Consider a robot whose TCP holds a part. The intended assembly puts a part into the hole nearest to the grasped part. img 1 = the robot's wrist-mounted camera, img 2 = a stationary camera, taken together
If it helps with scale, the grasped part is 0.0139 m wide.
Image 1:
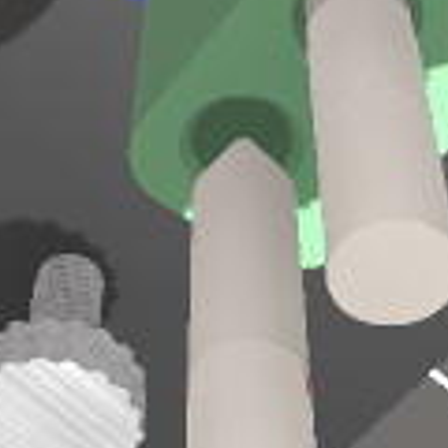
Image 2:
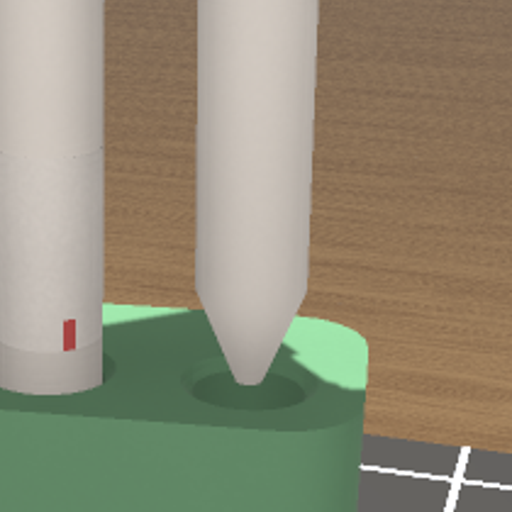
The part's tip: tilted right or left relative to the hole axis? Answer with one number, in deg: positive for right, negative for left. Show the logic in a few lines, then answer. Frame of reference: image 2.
Tip at (248, 379)
30 mm back along its center line: (254, 150)
If it were straight, that would be at (259, 150)
The difference has a component of 4.6 px left
At about 8.37 px/mm, that's 4.6 / 8.37 = 0.5 mm
Its rear end leans asin(0.5 / 30) = 1° that way, so its tip points right
Answer: 1

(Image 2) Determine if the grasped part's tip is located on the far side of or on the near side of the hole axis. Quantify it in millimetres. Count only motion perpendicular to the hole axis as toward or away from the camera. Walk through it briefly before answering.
Image 2: tip at (248, 379), hole at (249, 381)
Image 1: tip at (242, 148), hole at (241, 147)
Let g be the gap along the axis, d the offset away from image 2's camera, and s the offset to the right in image 2
s ≈ 0.0 mm
In image 2 it looks 0.2 mm out along the axis: 0.92 g + 0.4 d = 0.2
In image 1 it looks 0.1 mm across the axis (right is positive): 0.84 d - 0.54 s = 0.1
Solving: g = 0.2 mm, d = 0.1 mm
Answer: 0.1 mm to the far side
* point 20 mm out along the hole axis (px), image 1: (242, 232)
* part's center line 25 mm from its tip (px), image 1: (245, 255)
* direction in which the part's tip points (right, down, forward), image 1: [-0.01, -0.68, 0.73]
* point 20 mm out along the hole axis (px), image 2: (255, 232)
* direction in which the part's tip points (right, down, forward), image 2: [0.02, 0.91, 0.40]
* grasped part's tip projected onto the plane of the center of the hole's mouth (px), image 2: (248, 380)
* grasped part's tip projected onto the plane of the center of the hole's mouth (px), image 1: (242, 147)

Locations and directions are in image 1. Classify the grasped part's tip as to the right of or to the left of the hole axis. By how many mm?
0.1 mm right
